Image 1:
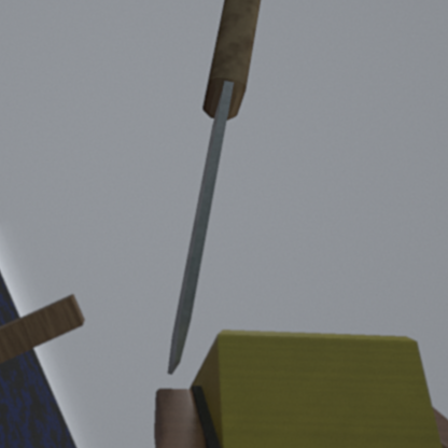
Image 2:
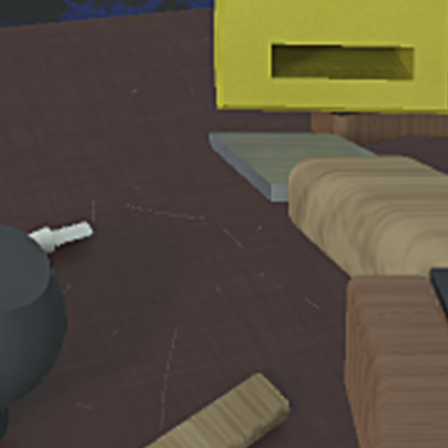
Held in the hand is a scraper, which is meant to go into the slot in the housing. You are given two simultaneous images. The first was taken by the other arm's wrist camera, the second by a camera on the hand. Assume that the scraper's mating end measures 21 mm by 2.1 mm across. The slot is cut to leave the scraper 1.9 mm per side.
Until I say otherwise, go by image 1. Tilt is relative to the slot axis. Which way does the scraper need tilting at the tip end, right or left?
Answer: Right
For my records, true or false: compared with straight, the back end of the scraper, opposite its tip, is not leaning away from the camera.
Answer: True
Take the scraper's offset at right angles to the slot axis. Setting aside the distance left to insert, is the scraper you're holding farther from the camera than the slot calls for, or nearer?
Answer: Farther
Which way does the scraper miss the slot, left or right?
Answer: left
